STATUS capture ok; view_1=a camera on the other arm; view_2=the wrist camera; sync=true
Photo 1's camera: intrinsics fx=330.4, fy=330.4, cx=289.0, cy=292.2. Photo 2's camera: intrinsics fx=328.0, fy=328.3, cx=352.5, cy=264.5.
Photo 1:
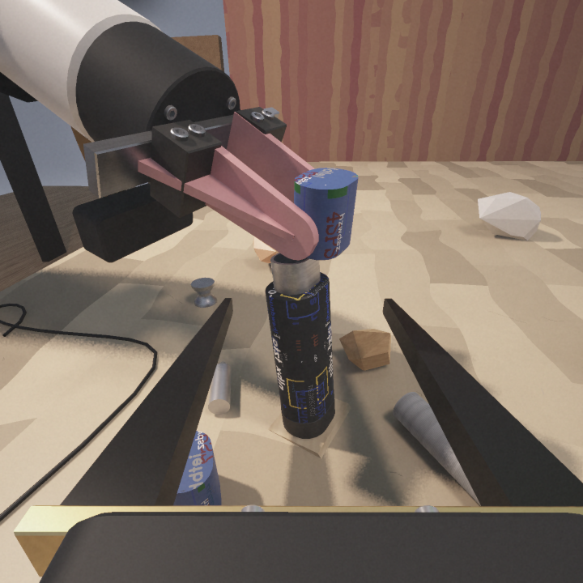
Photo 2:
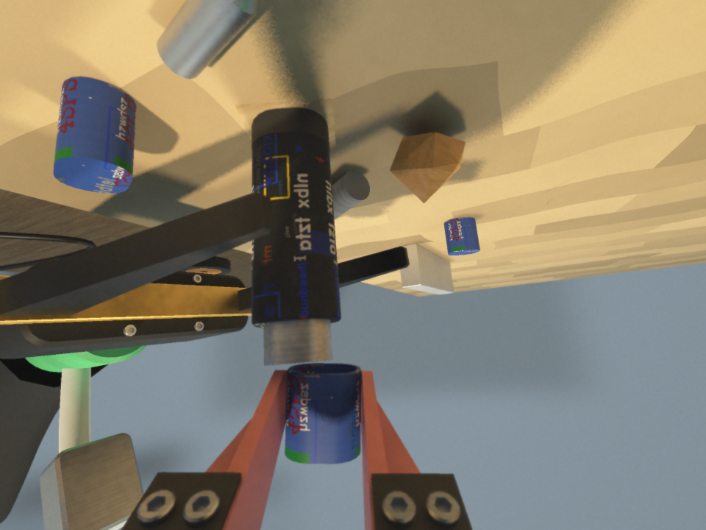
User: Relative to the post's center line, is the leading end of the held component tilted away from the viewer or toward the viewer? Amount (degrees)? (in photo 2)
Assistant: 10° toward

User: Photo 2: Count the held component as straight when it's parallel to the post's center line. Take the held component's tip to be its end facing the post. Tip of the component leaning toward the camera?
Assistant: Yes

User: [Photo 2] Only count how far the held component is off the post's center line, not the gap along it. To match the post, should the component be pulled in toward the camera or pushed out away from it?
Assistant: Pulled in

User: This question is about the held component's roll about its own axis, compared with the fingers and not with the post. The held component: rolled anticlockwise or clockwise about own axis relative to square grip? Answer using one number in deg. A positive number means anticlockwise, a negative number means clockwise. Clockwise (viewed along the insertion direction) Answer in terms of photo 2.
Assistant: 0

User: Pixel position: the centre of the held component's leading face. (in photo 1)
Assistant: (322, 244)

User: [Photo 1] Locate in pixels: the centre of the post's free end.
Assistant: (295, 254)

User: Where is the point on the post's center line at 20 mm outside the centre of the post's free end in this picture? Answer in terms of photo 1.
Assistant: (290, 205)

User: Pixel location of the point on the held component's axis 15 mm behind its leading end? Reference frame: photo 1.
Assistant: (324, 209)

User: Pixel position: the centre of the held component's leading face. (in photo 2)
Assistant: (324, 368)

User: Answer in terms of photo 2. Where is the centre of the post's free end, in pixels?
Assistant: (299, 362)

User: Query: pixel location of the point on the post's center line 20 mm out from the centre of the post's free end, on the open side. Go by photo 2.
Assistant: (301, 429)

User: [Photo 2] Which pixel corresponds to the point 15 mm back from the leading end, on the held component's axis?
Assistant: (323, 412)

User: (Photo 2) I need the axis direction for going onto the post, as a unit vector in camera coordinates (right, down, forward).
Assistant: [-0.08, -0.96, 0.28]

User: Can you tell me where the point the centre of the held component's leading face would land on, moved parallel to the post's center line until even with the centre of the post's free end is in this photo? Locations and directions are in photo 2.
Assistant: (324, 360)

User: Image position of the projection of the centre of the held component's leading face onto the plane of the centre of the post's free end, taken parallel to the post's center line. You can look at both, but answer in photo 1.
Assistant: (322, 250)
